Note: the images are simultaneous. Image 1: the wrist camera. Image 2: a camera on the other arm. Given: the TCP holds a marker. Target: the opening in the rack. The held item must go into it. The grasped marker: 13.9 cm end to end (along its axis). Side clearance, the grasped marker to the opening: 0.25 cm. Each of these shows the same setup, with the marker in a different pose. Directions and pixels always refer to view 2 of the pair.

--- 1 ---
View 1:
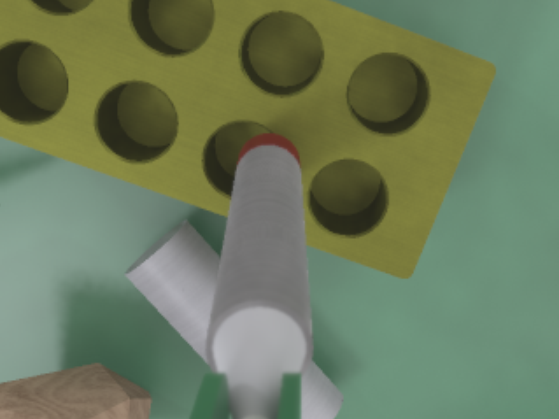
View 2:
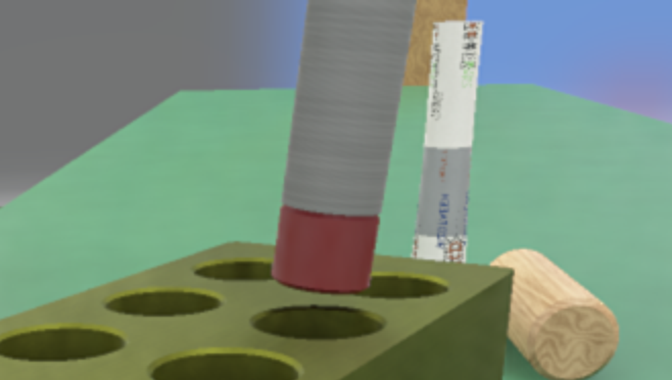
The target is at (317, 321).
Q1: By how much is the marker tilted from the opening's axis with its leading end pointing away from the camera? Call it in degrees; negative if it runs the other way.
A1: -2
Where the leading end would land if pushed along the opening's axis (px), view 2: (318, 310)

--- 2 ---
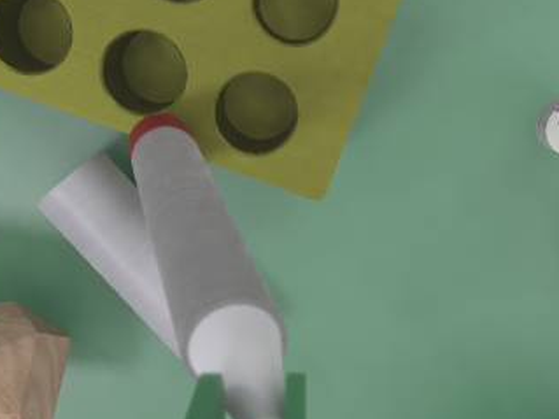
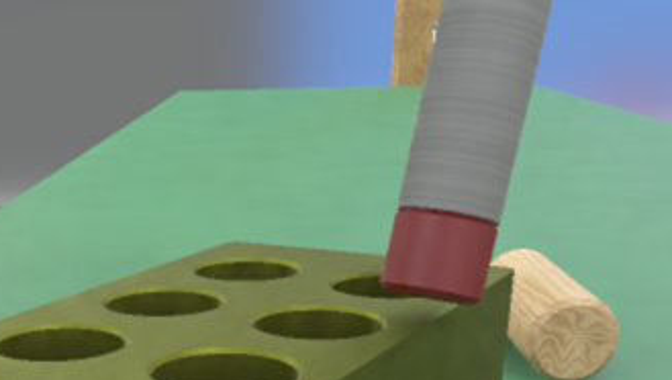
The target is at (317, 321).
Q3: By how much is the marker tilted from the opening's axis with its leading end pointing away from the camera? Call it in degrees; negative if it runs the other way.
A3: -16
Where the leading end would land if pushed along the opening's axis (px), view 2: (427, 318)
